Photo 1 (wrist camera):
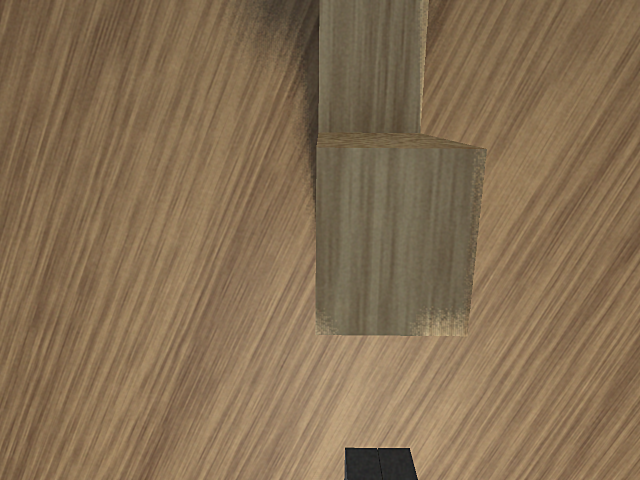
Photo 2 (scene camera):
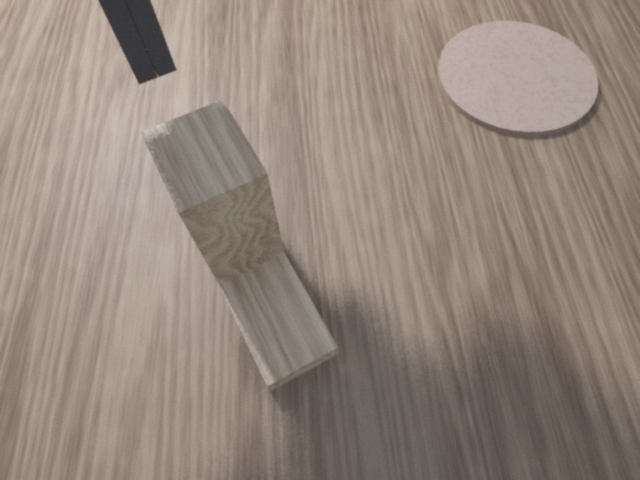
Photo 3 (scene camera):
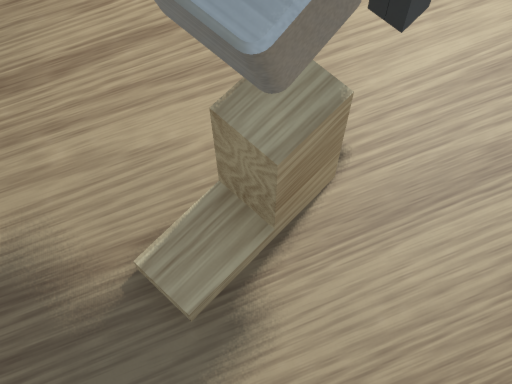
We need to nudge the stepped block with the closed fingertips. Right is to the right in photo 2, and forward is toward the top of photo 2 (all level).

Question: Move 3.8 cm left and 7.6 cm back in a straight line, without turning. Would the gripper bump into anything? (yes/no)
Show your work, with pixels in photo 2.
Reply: Path of the gripper's tip: [152, 66] to [8, 221]
Height above the table: 5.6 cm to 5.6 cm
Nothing is in the way.
Answer: no
